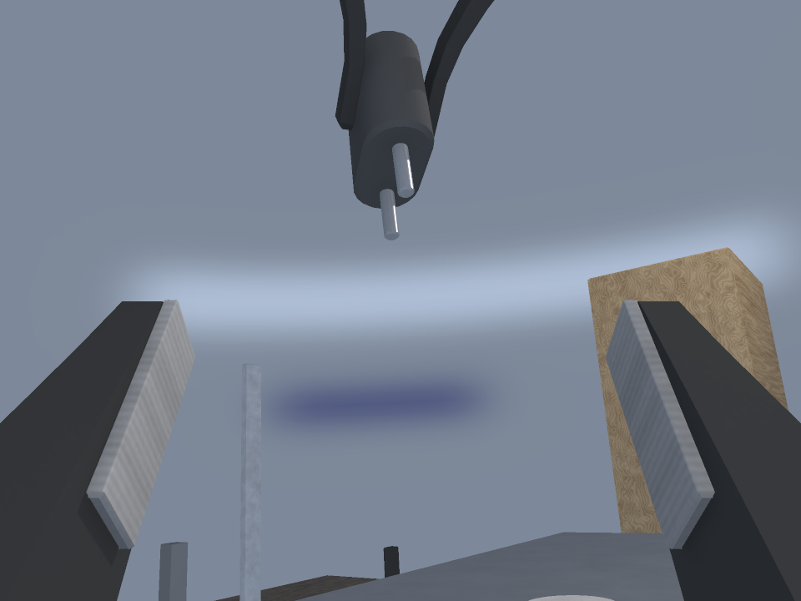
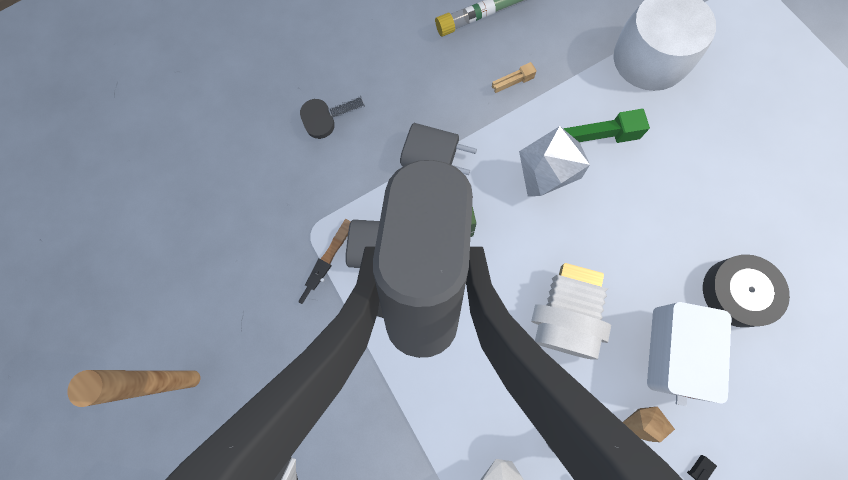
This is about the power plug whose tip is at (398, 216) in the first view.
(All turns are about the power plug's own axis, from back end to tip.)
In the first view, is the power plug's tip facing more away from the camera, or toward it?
Toward
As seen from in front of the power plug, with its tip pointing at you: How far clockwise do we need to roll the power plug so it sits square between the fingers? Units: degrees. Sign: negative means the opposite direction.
6
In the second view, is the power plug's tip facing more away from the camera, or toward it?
Away
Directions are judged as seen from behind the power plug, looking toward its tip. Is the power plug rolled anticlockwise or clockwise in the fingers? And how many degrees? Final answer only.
Clockwise, 6°
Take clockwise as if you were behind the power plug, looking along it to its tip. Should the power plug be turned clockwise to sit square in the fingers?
No
